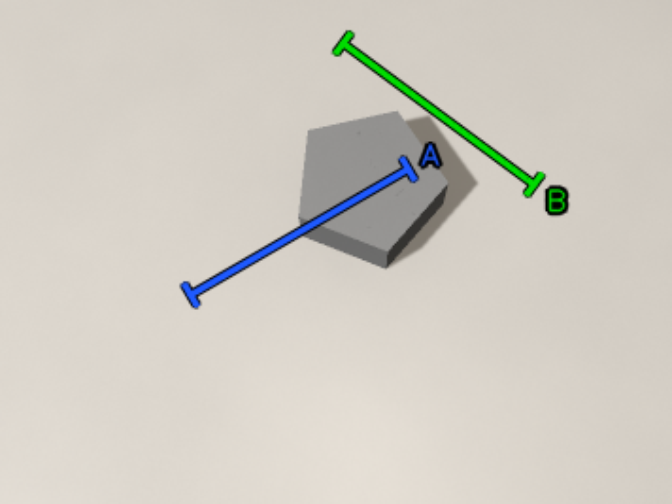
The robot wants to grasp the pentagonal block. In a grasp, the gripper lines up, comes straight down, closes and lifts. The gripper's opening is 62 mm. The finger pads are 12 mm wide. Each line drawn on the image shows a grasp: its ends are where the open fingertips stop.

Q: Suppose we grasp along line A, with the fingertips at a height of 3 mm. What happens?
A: A finger hits the pentagonal block on the way in.
